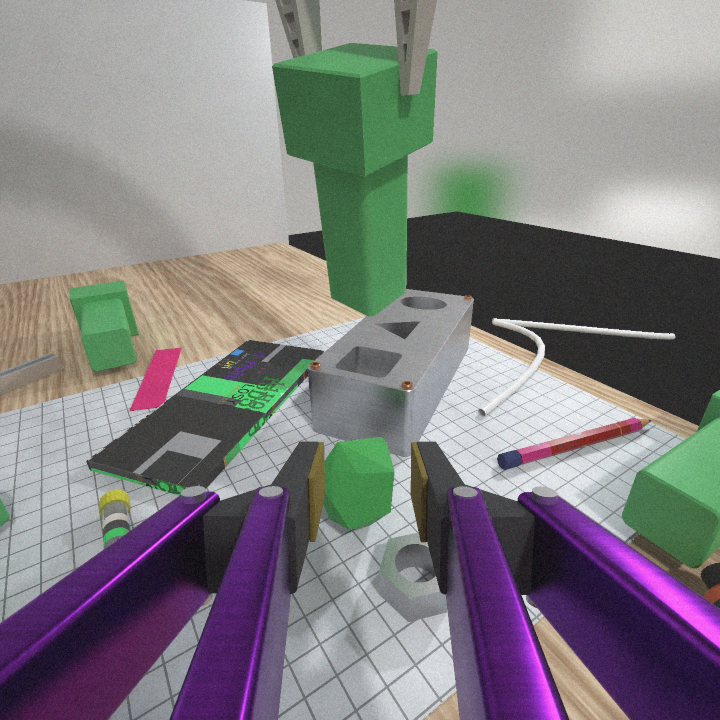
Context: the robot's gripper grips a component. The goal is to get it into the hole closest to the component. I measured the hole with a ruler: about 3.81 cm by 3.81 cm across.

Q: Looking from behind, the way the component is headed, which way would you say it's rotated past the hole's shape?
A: Clockwise.
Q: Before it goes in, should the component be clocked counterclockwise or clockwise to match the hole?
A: counterclockwise
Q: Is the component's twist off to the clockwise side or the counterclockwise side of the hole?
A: clockwise
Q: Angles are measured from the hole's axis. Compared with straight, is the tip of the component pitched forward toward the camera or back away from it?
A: The tip is pitched back away from the camera.
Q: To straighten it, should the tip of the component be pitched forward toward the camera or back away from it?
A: The tip should be pitched forward toward the camera.
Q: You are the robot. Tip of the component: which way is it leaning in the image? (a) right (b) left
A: a
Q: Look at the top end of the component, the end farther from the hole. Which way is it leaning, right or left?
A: Left
